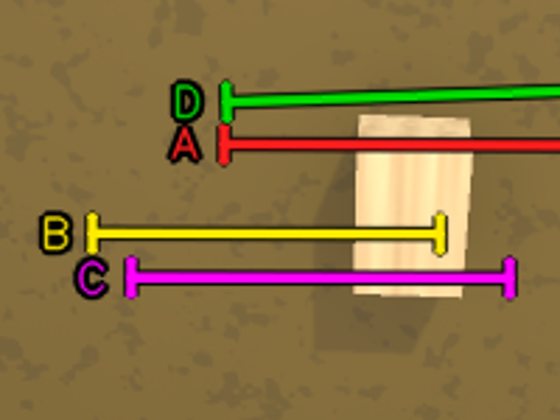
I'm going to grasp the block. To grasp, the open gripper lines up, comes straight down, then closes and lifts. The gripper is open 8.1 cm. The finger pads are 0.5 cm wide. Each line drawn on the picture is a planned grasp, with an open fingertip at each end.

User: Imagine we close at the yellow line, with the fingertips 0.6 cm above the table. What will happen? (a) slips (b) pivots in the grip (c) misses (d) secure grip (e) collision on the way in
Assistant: e
